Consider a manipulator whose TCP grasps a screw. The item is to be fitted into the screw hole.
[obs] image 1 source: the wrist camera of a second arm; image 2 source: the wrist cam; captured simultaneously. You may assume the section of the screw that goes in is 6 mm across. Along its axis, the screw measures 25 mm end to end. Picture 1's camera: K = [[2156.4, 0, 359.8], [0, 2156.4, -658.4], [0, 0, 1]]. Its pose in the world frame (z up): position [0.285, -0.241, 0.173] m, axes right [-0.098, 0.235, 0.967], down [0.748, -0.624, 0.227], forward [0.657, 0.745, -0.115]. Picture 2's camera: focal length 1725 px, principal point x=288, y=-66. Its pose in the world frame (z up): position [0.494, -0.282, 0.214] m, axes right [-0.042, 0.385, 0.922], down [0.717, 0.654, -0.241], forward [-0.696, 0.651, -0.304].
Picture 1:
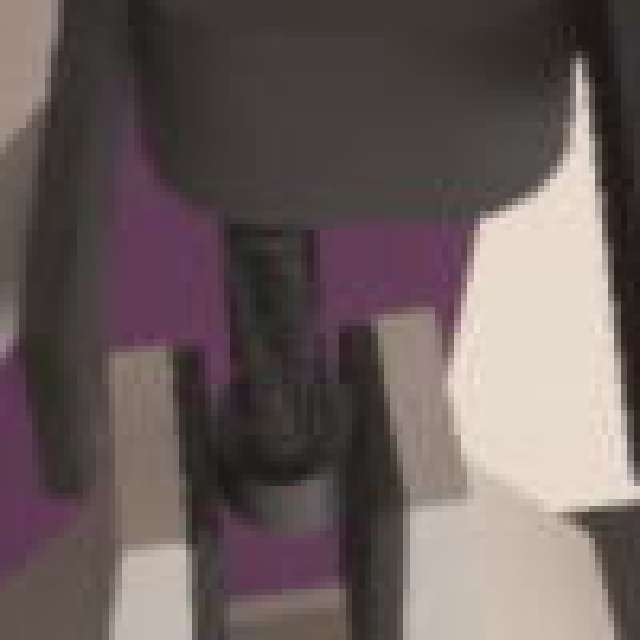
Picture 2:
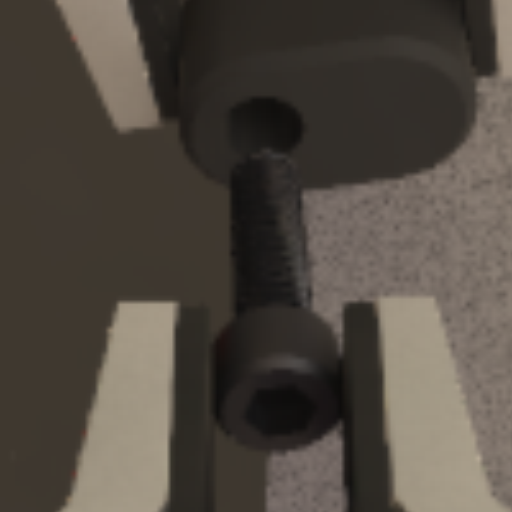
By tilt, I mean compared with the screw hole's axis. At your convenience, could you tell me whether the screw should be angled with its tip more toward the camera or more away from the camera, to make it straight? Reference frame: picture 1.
Toward

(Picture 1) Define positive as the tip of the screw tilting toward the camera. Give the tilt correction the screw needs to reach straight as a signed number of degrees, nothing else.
2.3
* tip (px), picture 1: x=266, y=203
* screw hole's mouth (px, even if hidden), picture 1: x=262, y=137
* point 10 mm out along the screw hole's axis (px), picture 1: x=267, y=249
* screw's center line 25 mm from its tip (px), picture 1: x=288, y=470
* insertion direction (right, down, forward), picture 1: [-0.01, -0.87, -0.50]
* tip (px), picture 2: x=265, y=177
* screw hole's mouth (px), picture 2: x=263, y=128
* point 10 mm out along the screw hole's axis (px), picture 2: x=265, y=210
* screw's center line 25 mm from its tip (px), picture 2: x=279, y=407
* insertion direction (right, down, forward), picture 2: [-0.03, -0.55, 0.83]
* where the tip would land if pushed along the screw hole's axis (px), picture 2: x=263, y=130
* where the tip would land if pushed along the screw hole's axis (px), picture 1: x=263, y=135
